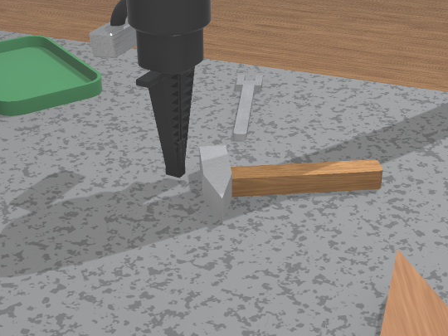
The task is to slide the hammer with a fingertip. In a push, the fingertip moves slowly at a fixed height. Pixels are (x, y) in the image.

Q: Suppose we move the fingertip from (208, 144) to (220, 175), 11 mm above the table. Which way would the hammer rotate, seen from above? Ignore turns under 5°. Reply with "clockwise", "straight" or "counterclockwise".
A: straight
